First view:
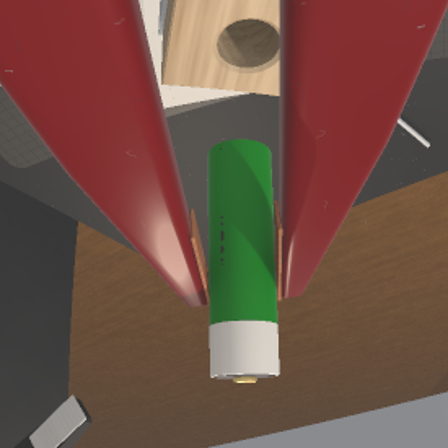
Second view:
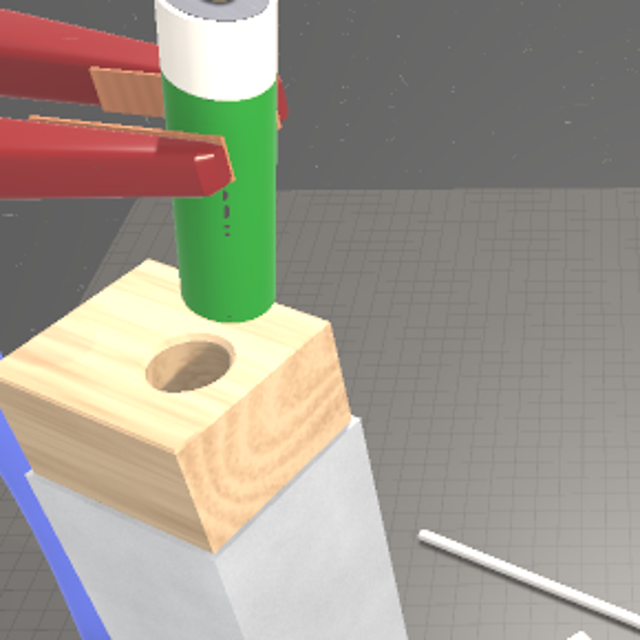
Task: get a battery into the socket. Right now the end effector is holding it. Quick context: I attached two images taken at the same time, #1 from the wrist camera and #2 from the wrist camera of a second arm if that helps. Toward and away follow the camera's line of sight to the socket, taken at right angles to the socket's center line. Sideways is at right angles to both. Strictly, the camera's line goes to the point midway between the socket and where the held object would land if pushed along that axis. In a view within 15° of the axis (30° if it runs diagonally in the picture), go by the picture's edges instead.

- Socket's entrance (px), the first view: (249, 46)
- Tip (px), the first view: (239, 153)
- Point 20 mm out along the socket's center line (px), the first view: (255, 87)
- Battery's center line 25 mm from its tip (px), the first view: (241, 232)
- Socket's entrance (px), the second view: (186, 361)
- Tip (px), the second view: (228, 292)
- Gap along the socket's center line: 25.9 mm
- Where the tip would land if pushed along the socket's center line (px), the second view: (257, 390)
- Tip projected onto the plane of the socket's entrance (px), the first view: (233, 96)
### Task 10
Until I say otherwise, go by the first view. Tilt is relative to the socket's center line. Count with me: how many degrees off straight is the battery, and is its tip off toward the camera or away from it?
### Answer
14 degrees, toward the camera.
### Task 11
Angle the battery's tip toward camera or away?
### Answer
away
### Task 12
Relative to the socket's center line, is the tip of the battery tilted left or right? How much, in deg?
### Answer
Right, 5 degrees
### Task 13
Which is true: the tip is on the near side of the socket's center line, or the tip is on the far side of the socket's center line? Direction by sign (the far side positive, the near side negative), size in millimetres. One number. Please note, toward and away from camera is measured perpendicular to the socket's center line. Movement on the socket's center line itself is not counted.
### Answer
19.6
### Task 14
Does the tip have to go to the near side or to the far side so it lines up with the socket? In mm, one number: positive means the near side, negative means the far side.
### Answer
19.6
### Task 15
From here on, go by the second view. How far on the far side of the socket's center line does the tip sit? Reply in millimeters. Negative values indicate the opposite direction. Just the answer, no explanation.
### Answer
-16.6
